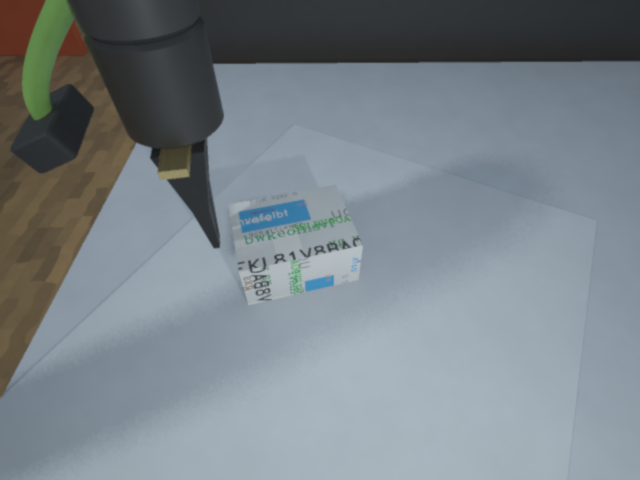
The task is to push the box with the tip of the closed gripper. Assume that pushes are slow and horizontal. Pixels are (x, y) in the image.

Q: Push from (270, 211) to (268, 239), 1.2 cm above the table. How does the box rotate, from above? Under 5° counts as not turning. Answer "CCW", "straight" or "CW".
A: CCW
